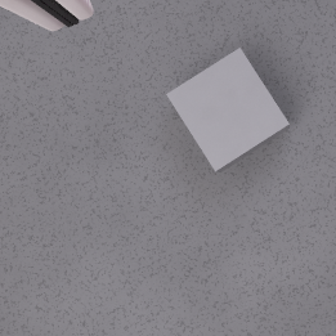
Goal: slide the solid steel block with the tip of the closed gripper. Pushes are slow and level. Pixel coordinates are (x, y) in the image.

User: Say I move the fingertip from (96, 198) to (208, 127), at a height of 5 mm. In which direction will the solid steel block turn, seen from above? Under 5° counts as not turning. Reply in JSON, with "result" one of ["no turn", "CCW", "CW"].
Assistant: {"result": "no turn"}
